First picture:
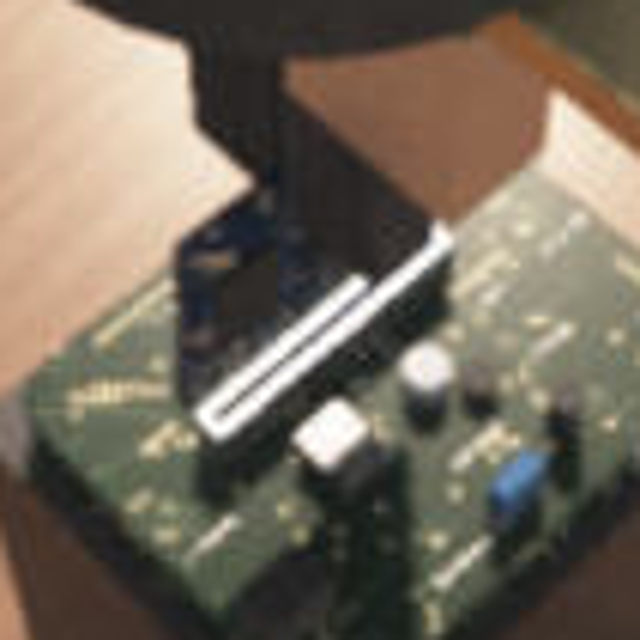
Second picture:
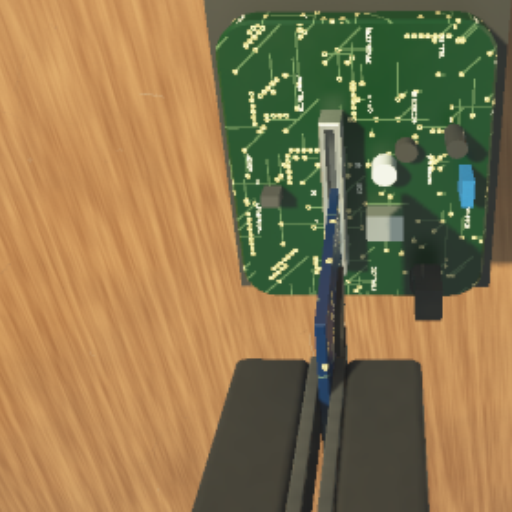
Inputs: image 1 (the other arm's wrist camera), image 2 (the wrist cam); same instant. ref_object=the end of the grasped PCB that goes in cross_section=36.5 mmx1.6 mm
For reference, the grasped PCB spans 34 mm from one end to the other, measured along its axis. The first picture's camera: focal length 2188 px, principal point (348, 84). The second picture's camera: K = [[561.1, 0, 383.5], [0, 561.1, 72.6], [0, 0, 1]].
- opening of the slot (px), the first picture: (327, 325)
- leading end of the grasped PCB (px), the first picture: (301, 312)
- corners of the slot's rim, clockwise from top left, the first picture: (207, 414), (429, 230), (441, 240), (219, 426)
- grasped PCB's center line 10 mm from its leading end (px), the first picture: (303, 267)
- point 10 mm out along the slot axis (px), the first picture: (327, 281)
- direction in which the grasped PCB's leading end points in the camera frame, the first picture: [-0.05, 0.59, 0.81]
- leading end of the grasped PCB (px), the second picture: (338, 265)
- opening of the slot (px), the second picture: (332, 204)
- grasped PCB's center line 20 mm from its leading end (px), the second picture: (332, 345)
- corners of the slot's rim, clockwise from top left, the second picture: (323, 129), (333, 129), (340, 271), (331, 271)
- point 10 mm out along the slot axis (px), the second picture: (328, 233)
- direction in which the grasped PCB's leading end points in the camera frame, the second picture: [-0.03, -0.35, 0.93]
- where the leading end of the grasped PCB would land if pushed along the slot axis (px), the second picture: (343, 227)
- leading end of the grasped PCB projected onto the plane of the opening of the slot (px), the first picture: (302, 366)
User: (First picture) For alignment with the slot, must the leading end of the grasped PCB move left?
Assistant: no
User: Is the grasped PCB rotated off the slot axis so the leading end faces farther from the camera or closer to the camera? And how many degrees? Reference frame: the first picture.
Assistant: 1° farther
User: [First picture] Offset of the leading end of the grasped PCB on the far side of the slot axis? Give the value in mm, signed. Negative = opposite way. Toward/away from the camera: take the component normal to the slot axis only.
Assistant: -6
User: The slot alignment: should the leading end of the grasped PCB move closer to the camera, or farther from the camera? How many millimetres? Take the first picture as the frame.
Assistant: 6 mm farther
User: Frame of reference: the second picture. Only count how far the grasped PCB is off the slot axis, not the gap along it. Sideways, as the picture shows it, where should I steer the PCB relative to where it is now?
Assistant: Further left
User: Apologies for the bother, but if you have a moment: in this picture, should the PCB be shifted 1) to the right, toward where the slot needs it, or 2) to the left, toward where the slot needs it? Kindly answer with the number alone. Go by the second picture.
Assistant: 2
